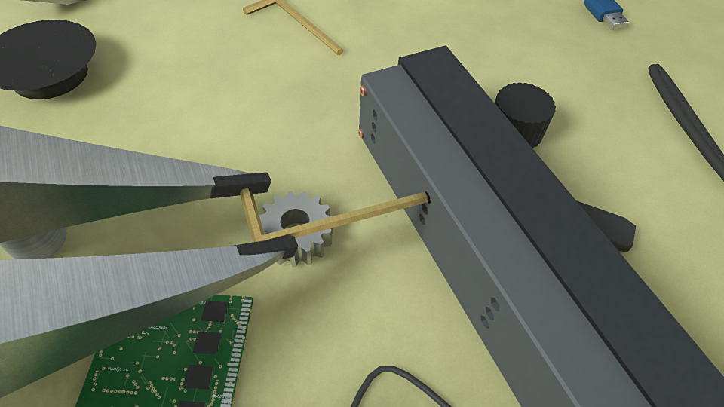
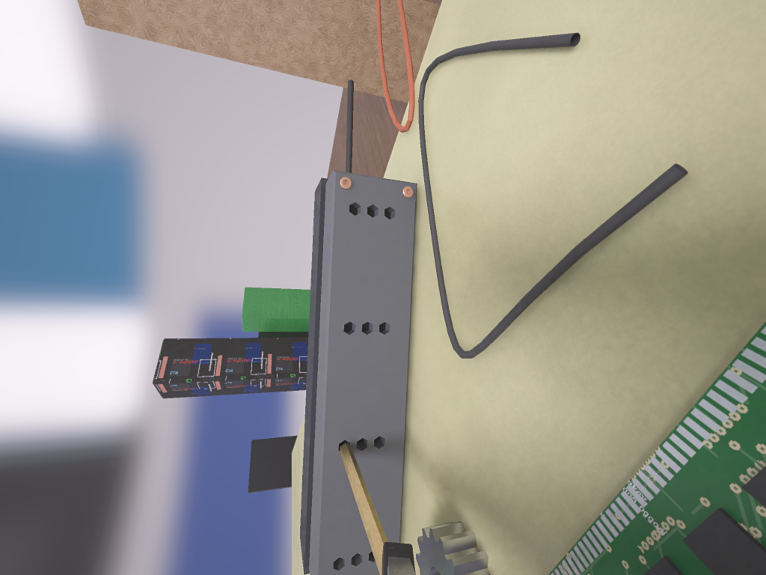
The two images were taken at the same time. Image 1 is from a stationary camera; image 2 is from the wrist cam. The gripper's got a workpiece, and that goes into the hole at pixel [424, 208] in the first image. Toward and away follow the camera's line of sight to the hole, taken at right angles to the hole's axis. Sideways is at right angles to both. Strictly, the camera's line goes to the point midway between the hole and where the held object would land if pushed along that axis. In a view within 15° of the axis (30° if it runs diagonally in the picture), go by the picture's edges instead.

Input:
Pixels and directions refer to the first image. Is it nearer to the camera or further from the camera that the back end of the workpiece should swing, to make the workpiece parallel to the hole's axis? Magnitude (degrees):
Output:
Nearer, 2°
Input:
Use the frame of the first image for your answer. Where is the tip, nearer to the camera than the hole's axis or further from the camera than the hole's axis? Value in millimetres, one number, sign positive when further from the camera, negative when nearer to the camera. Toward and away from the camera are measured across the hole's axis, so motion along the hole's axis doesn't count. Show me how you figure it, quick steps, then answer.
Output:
The first image: tip at (425, 197), hole at (424, 208)
The second image: tip at (345, 448), hole at (362, 444)
Let g be the gap along the axis, d the offset away from the first image's camera, and s the offset downward in the first image
s ≈ -4.8 mm
In the first image it looks -2.2 mm out along the axis: 0.93 g + 0.37 d = -2.2
In the second image it looks -2.7 mm out along the axis: 0.51 g + 0.75 d - 0.43 s = -2.7
Solving: g = 0.2 mm, d = -6.5 mm
Answer: -6.5
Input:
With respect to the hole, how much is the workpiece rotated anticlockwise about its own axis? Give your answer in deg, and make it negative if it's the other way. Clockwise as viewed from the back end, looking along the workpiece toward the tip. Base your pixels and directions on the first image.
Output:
-3
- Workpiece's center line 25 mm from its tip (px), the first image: (371, 211)
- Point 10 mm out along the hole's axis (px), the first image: (404, 215)
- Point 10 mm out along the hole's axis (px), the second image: (368, 455)
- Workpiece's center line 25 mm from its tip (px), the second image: (358, 485)
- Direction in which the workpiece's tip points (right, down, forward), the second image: [-0.31, -0.10, 0.94]
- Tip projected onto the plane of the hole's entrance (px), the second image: (344, 448)
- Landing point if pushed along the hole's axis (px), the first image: (426, 196)
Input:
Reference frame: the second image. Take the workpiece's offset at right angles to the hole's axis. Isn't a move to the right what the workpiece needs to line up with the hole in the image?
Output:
Yes
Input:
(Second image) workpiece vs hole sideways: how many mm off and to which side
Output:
7.6 mm, left
